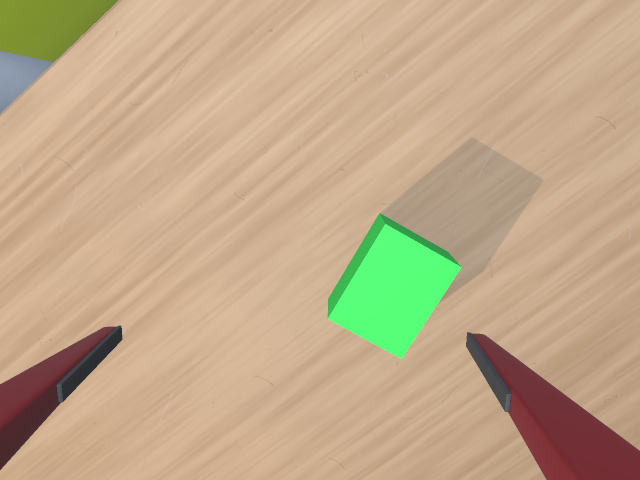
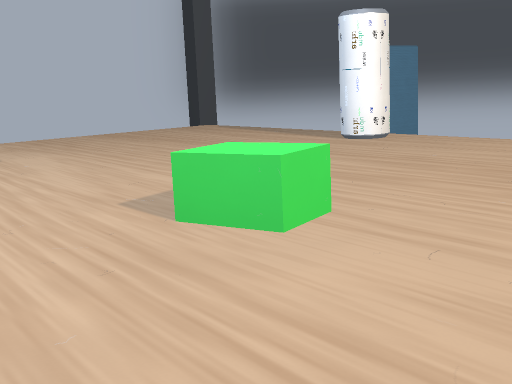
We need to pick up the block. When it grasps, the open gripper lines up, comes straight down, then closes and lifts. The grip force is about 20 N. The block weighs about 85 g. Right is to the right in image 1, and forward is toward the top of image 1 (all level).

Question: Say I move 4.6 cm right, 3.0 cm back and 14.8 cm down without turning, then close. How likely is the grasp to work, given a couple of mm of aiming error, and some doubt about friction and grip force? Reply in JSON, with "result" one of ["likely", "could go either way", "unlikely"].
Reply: {"result": "likely"}

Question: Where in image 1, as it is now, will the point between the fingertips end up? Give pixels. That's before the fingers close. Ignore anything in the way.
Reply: (392, 282)

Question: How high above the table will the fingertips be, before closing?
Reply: 1.1 cm
